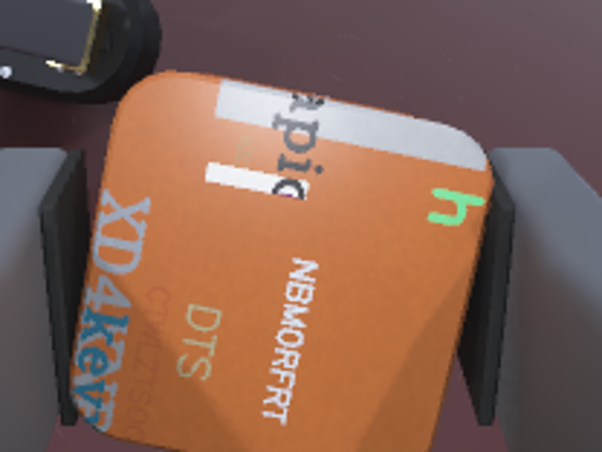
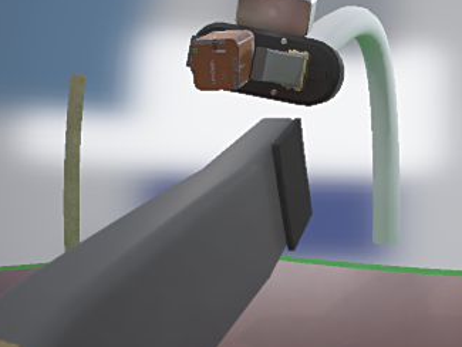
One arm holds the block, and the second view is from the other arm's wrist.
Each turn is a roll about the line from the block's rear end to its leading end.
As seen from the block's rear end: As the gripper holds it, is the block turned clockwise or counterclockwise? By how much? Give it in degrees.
clockwise, 11 deg
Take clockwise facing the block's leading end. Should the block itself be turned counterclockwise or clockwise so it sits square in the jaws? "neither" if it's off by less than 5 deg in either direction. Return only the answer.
clockwise
